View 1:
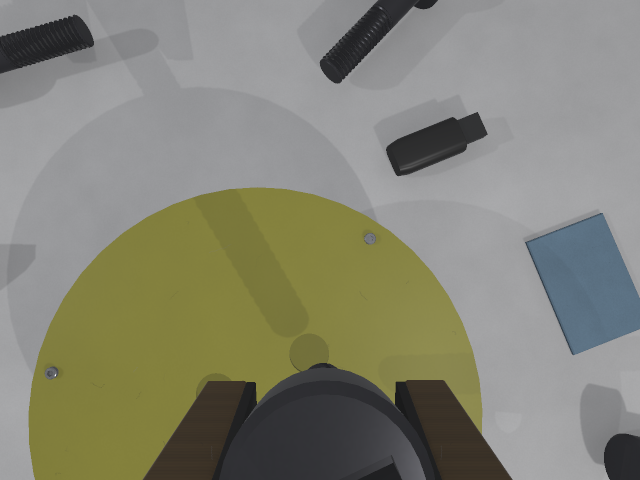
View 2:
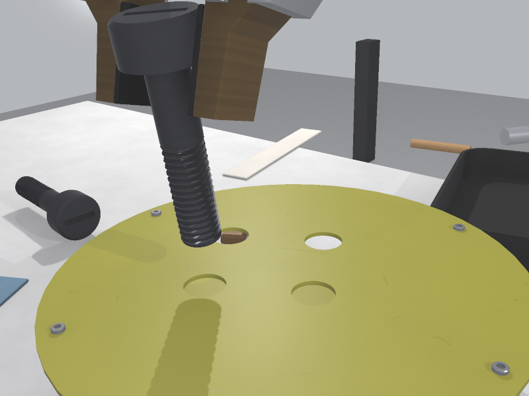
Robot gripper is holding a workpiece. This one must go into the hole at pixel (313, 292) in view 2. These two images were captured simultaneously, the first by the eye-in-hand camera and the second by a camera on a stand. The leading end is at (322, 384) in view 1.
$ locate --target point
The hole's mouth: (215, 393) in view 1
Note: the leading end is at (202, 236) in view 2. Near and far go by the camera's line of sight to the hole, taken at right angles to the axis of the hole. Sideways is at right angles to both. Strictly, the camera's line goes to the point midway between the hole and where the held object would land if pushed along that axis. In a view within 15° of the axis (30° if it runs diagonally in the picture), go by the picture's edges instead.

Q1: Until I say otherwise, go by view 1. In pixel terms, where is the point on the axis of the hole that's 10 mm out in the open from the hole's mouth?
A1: (208, 403)

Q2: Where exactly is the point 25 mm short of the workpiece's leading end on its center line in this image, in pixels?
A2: (323, 400)

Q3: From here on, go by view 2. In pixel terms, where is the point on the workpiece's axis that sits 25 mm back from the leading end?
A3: (190, 179)

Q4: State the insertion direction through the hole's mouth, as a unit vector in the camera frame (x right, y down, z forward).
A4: [0.04, 0.92, 0.40]

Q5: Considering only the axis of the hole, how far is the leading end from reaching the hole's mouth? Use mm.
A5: 16.2 mm

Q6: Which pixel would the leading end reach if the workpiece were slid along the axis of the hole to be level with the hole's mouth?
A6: (205, 272)

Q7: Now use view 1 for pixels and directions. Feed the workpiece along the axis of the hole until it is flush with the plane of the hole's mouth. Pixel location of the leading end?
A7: (322, 371)

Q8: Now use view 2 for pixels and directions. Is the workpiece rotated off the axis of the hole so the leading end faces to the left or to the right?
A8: right

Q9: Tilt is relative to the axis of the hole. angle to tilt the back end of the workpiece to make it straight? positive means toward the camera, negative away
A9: -7°

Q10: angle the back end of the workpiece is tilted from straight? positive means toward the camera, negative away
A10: +7°

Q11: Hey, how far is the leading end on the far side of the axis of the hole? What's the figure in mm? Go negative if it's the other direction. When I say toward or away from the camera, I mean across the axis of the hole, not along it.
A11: 18.0

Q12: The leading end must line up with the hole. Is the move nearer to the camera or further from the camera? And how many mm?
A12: 18.0 mm nearer

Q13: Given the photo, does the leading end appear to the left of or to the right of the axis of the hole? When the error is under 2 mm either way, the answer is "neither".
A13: left

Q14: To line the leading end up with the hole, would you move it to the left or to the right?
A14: right
